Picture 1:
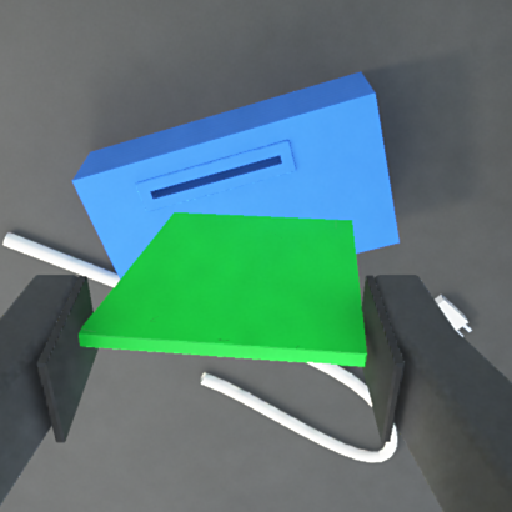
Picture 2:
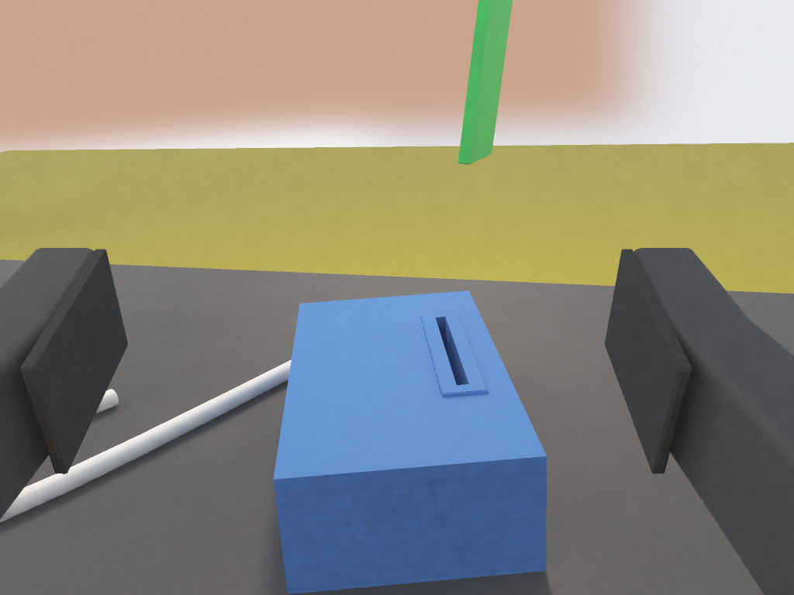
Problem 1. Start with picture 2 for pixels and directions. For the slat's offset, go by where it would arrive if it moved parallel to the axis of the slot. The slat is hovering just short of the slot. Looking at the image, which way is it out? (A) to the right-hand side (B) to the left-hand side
A
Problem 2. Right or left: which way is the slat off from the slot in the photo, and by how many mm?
Right, 9 mm
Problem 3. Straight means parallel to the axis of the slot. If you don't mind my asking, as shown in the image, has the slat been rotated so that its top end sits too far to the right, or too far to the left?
Its top end sits 9° too far to the right.
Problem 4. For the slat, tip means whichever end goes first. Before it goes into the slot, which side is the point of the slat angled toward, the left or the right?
It's angled toward the left.
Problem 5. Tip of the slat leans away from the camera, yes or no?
No
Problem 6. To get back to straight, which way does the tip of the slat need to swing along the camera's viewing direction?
Away from the camera
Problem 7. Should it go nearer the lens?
No
